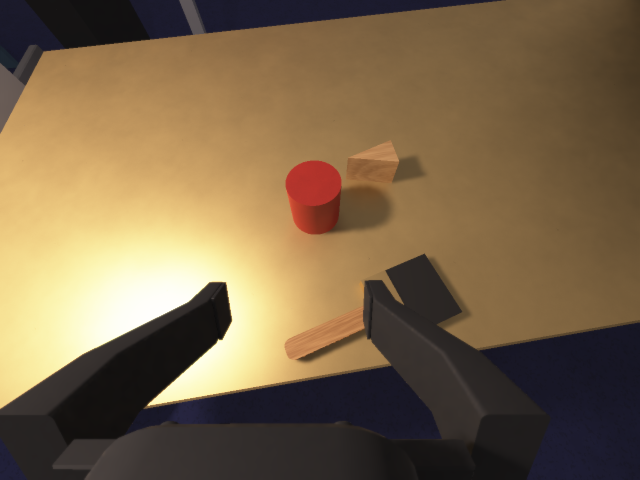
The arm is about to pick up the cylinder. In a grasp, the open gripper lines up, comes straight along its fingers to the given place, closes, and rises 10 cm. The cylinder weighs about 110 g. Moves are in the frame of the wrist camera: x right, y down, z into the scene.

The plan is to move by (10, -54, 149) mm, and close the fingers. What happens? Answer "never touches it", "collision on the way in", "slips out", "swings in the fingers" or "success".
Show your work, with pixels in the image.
Open fingertips: (288, 217) and (348, 216)
Their height above the table: 16 mm
Way in: clear.
The fingers overlap it by 30 mm from their tips.
Width at the pads: 50 mm
Once gripped, the pads press on it about 10° from head-on.
Weight: about 110 g
Center of mass: (314, 199)
The pads can hold that.
Answer: success

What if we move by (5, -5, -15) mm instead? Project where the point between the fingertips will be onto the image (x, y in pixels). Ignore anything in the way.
(305, 298)

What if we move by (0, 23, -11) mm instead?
(294, 359)
